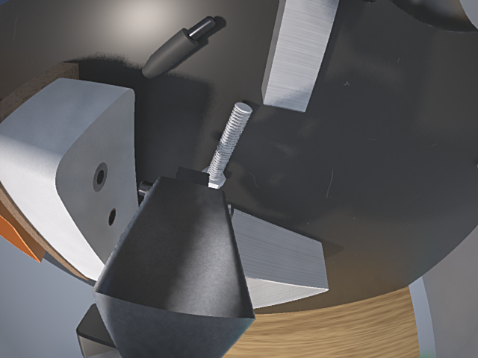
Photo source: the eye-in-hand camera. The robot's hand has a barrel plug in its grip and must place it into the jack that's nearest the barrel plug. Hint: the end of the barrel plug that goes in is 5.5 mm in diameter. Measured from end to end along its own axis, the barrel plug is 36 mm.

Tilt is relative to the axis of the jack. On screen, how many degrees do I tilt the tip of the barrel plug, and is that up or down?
3°, down

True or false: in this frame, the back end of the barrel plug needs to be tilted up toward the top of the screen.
True

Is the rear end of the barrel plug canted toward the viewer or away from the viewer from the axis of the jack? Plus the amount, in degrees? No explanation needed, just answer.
Toward, 2°

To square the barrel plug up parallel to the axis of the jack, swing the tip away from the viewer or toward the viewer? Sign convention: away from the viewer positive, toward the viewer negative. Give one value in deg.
-2

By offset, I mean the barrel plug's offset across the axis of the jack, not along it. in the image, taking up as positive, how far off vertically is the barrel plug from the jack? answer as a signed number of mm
+0.8 mm

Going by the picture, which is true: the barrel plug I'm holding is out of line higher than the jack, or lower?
higher
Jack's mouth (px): [100, 177]
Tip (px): [140, 186]
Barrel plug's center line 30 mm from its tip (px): [216, 211]
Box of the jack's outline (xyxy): [96, 169, 103, 184]
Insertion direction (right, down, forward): [-0.95, -0.25, -0.20]
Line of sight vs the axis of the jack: 64°
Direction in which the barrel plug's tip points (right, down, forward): [-0.94, -0.30, -0.16]
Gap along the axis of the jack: 16.9 mm
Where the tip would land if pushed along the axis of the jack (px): [101, 175]
